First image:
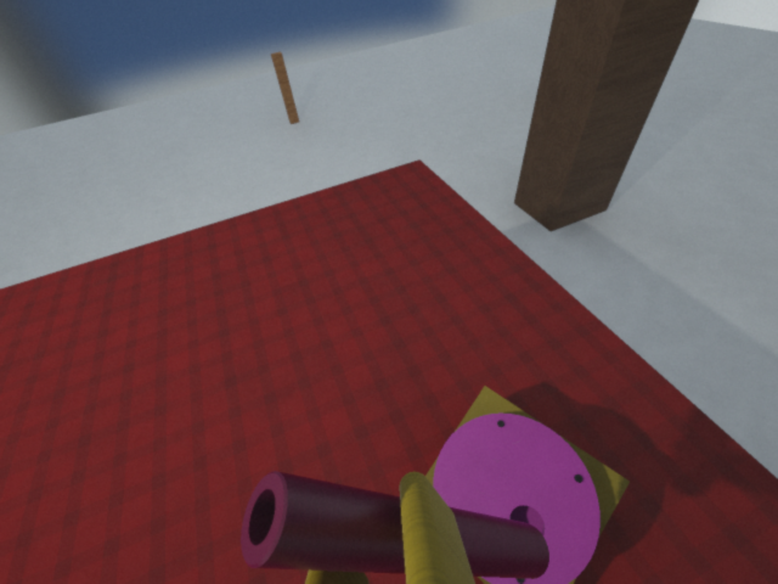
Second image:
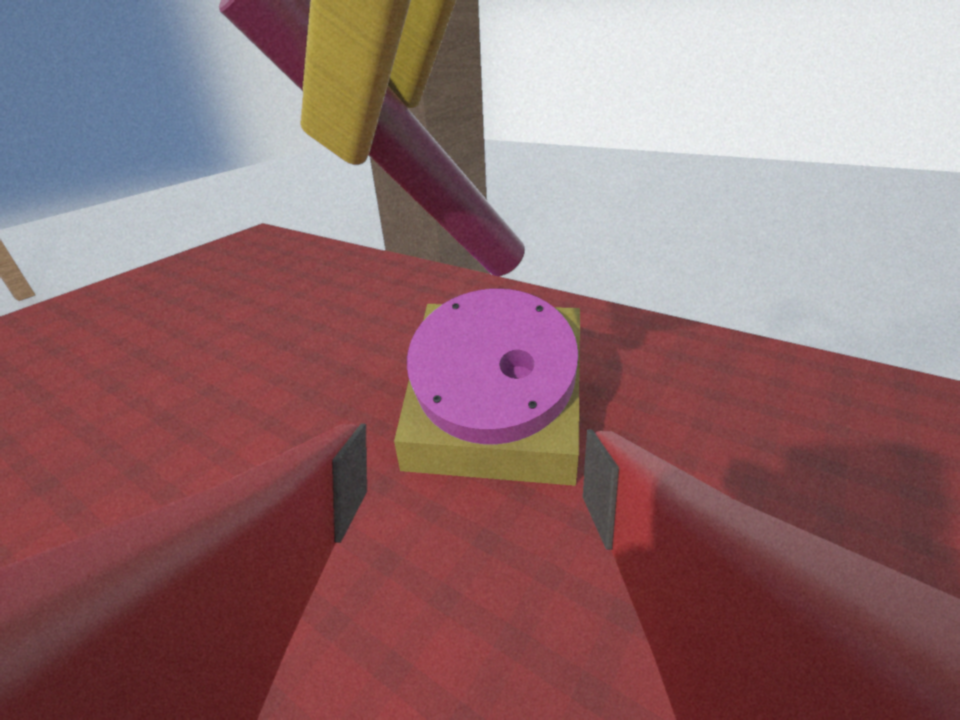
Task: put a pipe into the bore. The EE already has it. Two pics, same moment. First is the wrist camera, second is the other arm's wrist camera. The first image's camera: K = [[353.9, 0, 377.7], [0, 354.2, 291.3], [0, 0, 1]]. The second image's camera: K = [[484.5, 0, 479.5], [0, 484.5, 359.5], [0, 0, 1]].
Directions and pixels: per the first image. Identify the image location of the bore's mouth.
(526, 524)
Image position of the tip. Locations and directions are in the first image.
(526, 549)
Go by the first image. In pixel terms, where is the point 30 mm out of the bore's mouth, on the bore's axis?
(527, 531)
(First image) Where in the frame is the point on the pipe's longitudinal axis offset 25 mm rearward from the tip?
(497, 545)
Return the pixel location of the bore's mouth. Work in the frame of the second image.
(516, 363)
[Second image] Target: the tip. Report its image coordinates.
(505, 256)
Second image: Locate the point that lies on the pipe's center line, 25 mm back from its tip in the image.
(476, 225)
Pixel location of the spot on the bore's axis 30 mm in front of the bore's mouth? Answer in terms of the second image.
(514, 335)
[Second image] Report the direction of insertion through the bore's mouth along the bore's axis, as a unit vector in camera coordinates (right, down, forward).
[0.10, 0.56, 0.82]
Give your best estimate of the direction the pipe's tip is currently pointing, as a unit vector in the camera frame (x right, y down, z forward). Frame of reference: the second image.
[0.56, 0.39, 0.73]
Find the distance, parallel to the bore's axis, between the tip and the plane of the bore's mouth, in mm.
91.4 mm
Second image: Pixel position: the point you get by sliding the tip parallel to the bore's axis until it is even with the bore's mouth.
(514, 363)
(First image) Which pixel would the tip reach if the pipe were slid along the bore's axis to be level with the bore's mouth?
(524, 522)
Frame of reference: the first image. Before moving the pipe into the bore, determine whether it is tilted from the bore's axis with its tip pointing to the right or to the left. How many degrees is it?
27° right
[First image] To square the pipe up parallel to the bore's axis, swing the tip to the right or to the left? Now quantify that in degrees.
27° left
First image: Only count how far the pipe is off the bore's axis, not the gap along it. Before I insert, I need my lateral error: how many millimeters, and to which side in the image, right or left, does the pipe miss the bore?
1.3 mm, left
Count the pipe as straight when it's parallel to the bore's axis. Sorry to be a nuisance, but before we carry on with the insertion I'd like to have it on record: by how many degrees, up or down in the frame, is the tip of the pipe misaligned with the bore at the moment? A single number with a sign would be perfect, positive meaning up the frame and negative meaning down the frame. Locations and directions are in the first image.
-10°
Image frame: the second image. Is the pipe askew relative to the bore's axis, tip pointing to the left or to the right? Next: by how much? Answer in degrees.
28° right
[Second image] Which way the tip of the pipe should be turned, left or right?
It should be turned to the left.
